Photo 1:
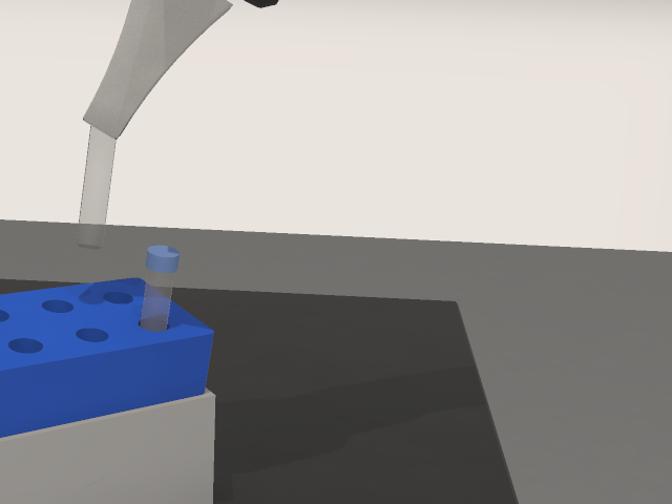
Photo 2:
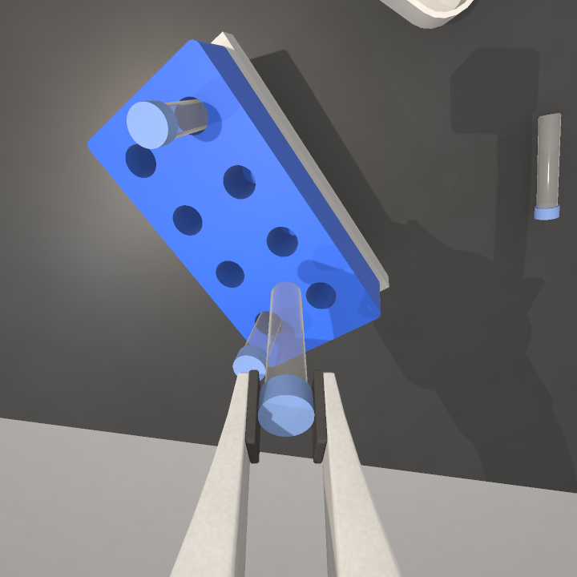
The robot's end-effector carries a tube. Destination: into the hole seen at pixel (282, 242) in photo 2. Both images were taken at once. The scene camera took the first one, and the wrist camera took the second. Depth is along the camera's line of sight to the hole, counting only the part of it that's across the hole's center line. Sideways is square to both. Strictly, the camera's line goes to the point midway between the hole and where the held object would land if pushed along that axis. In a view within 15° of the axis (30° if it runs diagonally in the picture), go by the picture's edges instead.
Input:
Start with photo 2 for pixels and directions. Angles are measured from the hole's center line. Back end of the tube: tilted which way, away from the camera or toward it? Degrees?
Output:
Toward the camera, 4°
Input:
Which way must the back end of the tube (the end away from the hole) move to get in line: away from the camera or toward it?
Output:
Away from the camera
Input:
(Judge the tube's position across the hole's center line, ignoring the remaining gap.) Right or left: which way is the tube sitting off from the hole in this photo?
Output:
right
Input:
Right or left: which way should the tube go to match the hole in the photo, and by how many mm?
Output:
Left, 10 mm
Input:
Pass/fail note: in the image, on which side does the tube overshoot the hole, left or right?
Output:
Right
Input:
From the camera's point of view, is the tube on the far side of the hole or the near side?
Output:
The far side
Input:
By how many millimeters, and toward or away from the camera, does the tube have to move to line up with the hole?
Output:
6 mm toward the camera.
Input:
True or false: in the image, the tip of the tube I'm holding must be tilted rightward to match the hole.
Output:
True
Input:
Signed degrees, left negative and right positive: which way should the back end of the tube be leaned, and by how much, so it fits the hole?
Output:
-10°
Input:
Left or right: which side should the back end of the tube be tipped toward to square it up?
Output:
Left
